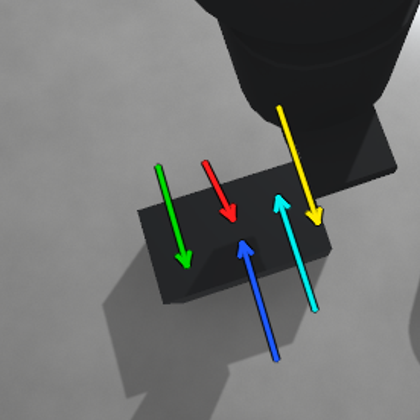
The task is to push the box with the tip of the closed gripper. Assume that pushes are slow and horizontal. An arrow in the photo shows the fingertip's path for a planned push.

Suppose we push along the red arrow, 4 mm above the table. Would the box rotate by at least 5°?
No

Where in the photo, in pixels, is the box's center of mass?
(239, 234)

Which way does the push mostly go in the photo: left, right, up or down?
down
